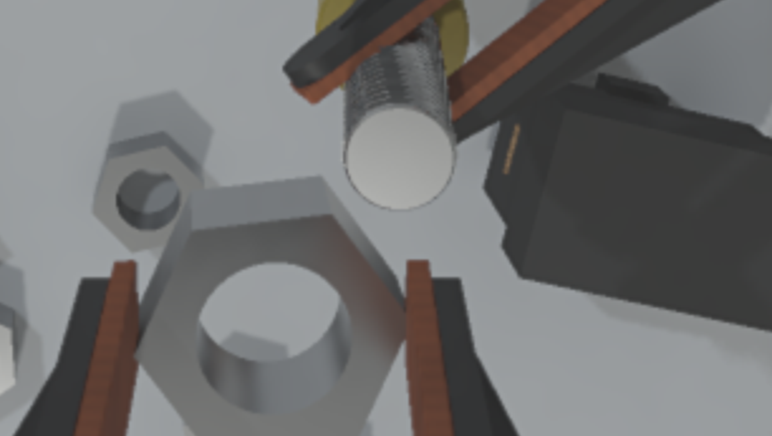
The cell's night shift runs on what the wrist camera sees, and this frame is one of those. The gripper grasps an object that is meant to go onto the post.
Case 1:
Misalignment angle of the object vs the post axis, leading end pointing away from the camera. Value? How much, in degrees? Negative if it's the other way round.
5
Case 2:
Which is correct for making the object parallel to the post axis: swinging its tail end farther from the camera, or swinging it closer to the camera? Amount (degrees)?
5° farther
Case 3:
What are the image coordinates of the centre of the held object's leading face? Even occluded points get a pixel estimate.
(267, 291)
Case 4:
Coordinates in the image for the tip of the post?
(399, 159)
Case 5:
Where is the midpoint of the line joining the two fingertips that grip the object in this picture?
(272, 309)
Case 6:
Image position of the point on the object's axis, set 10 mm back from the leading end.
(273, 338)
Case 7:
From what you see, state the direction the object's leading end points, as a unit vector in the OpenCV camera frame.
[-0.07, -0.09, 0.99]
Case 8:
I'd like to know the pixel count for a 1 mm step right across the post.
9.8
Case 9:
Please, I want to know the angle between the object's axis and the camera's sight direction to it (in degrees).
21
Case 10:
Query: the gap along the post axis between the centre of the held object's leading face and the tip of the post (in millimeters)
29.7
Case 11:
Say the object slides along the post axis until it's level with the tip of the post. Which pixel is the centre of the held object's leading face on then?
(283, 159)
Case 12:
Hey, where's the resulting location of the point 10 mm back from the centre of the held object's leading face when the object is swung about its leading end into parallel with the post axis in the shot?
(260, 348)
